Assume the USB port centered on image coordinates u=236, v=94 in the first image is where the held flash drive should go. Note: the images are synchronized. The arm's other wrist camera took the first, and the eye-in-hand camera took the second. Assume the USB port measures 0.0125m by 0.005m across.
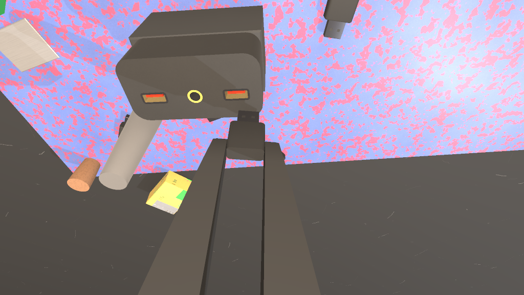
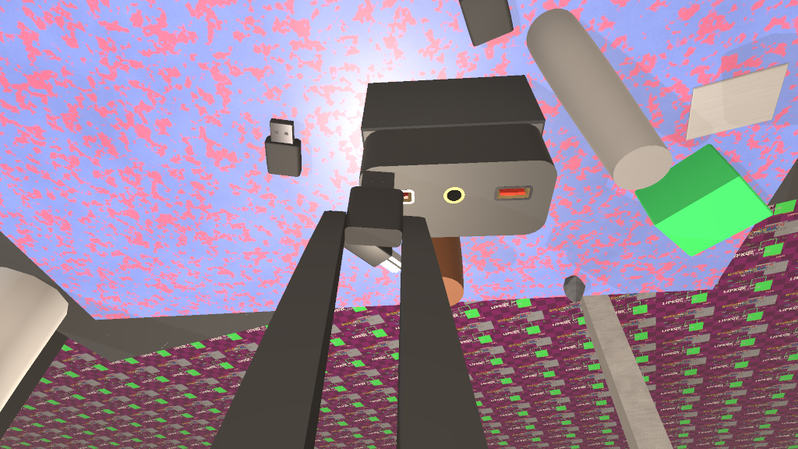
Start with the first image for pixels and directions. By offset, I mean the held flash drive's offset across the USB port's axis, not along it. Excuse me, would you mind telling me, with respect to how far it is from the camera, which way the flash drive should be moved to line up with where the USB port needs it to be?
Nearer the camera

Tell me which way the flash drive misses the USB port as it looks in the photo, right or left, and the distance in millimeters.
Right, 8 millimeters

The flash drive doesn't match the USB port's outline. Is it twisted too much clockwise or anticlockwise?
clockwise

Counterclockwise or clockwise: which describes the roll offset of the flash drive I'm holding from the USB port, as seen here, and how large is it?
Clockwise, 7.6°.
